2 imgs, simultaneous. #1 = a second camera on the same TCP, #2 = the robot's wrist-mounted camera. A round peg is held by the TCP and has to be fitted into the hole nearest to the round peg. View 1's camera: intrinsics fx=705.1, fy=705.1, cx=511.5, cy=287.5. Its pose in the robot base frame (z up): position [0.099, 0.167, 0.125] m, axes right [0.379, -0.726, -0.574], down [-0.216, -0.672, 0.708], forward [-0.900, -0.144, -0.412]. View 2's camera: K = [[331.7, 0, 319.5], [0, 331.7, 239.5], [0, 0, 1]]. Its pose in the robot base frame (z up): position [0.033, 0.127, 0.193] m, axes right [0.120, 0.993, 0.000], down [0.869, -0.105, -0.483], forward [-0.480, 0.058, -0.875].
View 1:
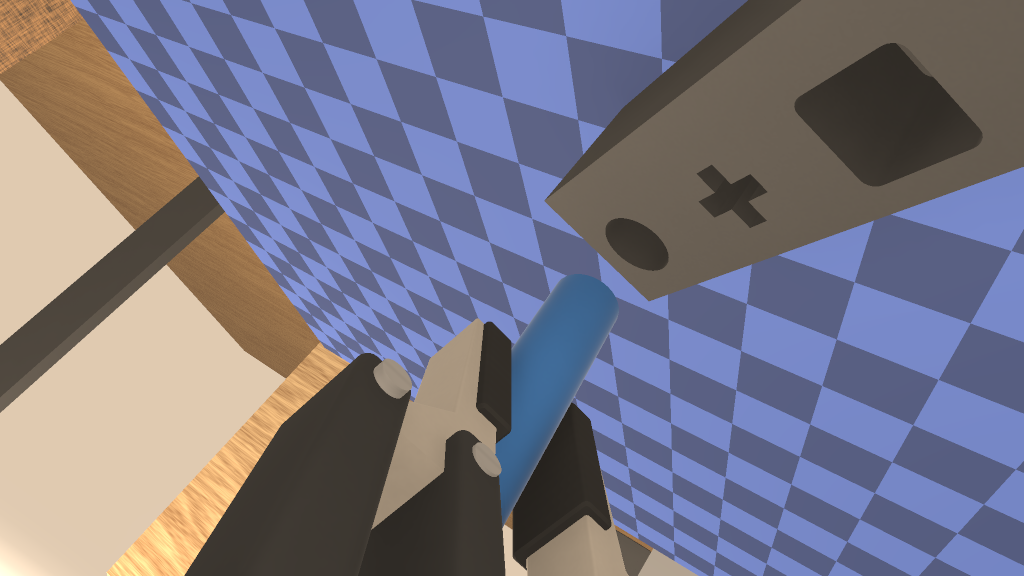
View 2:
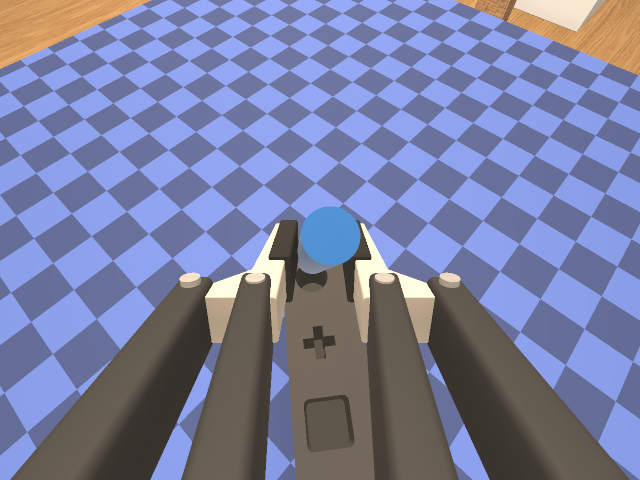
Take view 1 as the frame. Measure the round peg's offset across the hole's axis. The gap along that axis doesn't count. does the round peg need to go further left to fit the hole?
no
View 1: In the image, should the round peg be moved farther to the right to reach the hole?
Yes
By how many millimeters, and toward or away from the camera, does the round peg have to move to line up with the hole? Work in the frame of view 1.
1.2 mm toward the camera.
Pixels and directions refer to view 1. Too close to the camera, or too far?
Too far.
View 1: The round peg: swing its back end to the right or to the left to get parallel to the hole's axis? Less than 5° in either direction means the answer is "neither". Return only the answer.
neither
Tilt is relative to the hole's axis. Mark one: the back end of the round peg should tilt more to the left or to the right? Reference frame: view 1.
left
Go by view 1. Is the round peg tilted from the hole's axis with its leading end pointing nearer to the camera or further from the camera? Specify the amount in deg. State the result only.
Further, 22°
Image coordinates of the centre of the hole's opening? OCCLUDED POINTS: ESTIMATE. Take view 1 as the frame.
[636, 245]
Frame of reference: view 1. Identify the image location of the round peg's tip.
[585, 303]
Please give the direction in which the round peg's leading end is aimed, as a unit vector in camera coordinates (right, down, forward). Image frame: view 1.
[0.42, -0.55, 0.72]
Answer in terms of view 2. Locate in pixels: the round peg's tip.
[312, 257]
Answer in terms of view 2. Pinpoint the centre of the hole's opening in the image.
[311, 276]
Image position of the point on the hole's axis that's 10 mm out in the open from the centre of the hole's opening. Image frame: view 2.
[311, 268]
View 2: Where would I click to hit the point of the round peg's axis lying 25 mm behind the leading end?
[316, 252]
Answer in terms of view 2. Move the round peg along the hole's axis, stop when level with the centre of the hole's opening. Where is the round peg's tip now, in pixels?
[313, 273]
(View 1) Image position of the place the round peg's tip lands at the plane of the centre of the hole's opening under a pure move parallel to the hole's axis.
[629, 243]
